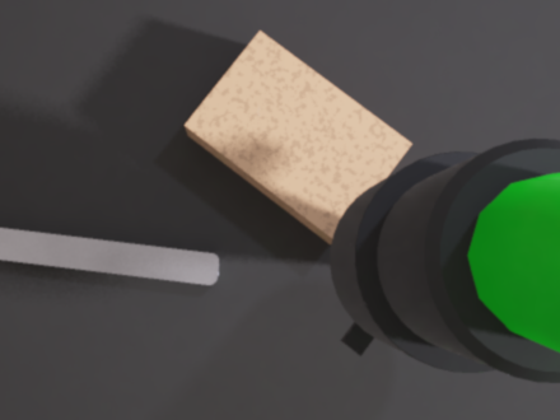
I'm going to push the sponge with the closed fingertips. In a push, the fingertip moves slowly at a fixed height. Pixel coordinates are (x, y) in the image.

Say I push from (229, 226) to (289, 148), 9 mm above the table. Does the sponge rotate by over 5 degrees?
No

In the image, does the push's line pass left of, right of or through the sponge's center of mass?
Through it

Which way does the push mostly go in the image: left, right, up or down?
up
